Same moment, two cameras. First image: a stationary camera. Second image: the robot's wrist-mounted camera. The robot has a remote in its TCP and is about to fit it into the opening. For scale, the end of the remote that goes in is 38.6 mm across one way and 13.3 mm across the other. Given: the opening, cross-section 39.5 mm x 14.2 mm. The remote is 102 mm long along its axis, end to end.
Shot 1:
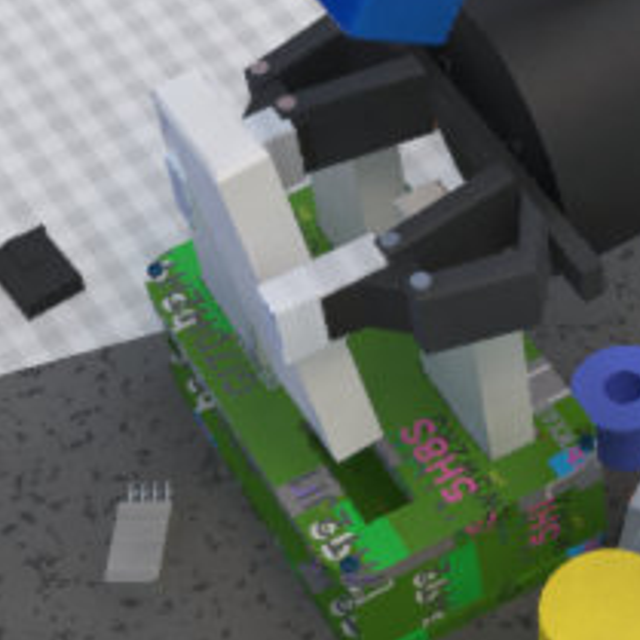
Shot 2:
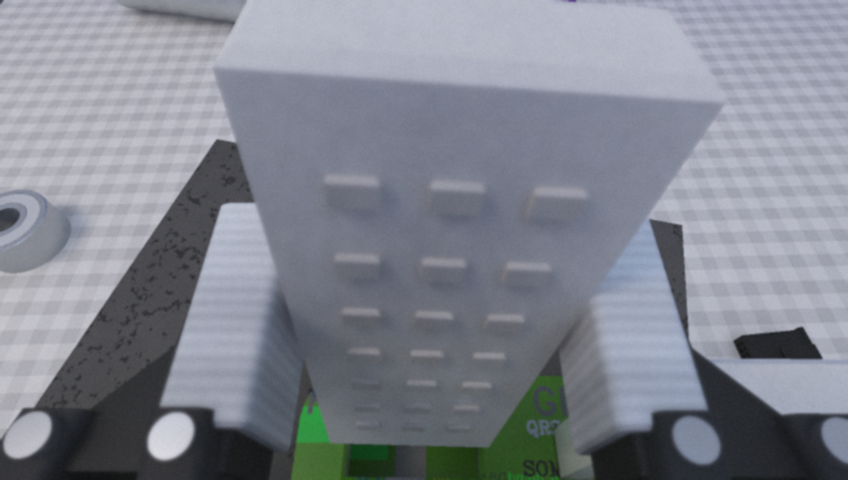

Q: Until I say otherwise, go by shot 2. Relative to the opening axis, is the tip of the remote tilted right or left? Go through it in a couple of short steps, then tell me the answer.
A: Tip at [410, 418]
50 mm back along its center line: [425, 326]
If it were straight, that would be at [399, 353]
The difference has a component of 25.8 px right
At about 5.98 px/mm, that's 25.8 / 5.98 = 4.3 mm
Its rear end leans asin(4.3 / 50) = 5° that way, so its tip points left
Answer: Left
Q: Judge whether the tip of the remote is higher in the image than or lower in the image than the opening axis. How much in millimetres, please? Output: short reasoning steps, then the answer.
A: Tip at [410, 418], opening at [413, 450]
Gap along the axis ≈ 25.5 mm
Pushed straight in, it lands at [413, 437]
Its miss has a component of 13.4 px up in the image
Scale that way ≈ 3.61 px/mm
Offset = 13.4 / 3.61 = 3.7 mm
Answer: Higher, 3.7 mm
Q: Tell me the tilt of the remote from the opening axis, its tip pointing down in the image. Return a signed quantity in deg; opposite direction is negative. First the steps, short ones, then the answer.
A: Tip at [410, 418]
50 mm back along its center line: [425, 326]
If it were straight, that would be at [399, 353]
The difference has a component of 27.5 px up in the image
At about 5.73 px/mm, that's 27.5 / 5.73 = 4.8 mm
Its rear end leans asin(4.8 / 50) = 6° that way, so its tip points down in the image
Answer: 6
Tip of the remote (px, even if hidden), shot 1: [328, 406]
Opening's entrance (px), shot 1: [355, 459]
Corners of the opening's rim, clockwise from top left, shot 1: [298, 422], [345, 399], [413, 498], [366, 522]
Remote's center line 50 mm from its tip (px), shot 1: [273, 275]
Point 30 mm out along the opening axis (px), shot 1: [339, 389]
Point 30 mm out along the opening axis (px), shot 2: [409, 431]
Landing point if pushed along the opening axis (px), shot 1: [342, 465]
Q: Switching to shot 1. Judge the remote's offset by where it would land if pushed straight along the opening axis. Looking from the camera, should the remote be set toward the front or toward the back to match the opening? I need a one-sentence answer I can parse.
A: It should be set toward the back.
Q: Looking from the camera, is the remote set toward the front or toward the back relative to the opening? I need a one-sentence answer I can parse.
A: It is set toward the front.
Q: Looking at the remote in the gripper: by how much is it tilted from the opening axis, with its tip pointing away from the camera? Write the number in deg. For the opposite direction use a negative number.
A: -3
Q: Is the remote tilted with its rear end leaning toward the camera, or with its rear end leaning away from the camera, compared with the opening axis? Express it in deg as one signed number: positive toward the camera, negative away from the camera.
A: -3
